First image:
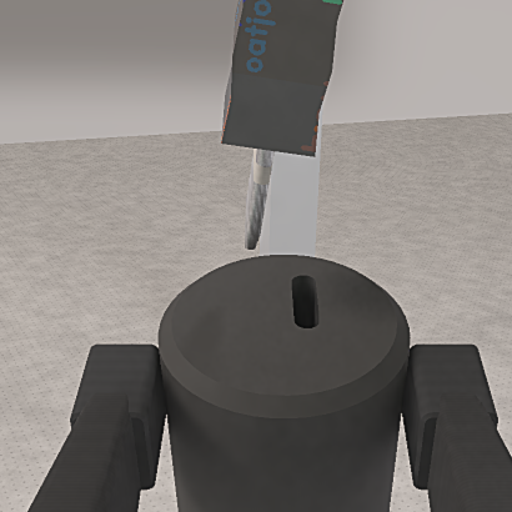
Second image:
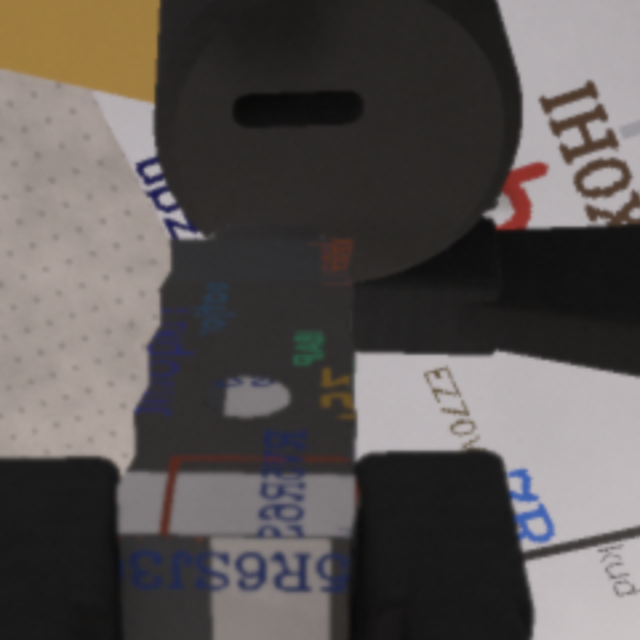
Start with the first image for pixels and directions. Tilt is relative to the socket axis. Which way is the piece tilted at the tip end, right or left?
Left
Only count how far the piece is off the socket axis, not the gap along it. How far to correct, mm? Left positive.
-8 mm
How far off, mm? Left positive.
8 mm
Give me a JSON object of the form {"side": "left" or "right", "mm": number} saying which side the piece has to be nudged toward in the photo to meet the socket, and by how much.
{"side": "right", "mm": 8}
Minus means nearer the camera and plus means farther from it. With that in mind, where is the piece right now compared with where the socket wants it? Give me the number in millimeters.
+3 mm
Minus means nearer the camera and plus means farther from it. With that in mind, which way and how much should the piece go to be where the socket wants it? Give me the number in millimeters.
-3 mm
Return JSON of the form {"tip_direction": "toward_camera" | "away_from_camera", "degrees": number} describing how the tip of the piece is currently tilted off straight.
{"tip_direction": "toward_camera", "degrees": 3}
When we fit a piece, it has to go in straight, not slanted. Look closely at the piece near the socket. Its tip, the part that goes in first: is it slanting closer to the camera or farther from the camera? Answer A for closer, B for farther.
A
